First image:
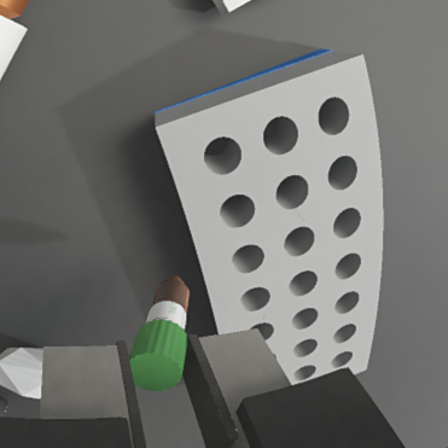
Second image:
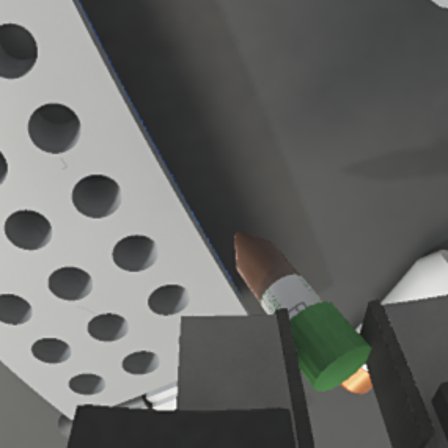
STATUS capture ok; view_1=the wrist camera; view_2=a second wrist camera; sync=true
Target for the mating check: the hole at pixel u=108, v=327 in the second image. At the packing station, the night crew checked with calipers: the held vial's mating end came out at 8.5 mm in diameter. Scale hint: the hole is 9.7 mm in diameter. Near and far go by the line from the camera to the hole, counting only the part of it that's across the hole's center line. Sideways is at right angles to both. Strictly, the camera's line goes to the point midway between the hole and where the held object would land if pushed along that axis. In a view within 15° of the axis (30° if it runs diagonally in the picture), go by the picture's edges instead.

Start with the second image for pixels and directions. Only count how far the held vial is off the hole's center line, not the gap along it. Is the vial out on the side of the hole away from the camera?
No
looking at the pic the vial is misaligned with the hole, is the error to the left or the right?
to the right
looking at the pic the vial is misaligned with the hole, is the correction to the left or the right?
to the left
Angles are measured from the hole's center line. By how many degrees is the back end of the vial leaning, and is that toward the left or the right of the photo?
7°, toward the right.
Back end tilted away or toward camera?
away
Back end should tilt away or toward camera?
toward
